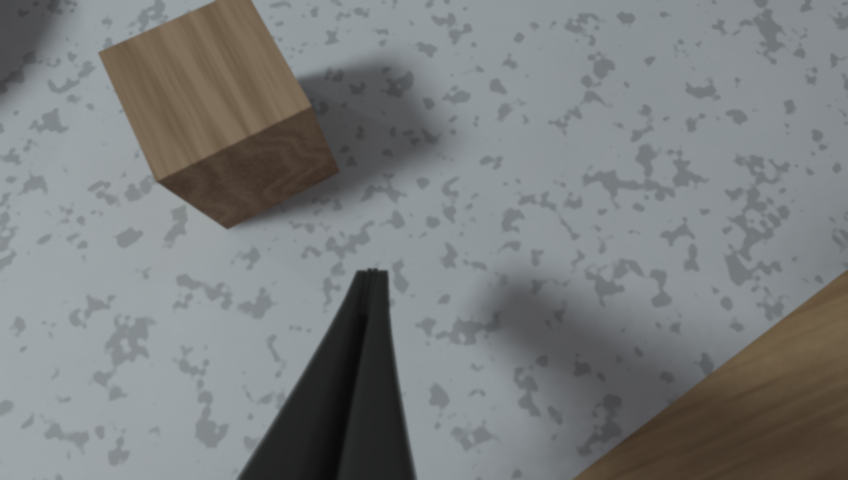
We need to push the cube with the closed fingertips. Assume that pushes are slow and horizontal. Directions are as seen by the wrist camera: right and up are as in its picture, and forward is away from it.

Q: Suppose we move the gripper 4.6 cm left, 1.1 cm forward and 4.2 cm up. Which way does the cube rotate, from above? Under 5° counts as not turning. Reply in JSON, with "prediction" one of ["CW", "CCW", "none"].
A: {"prediction": "CW"}
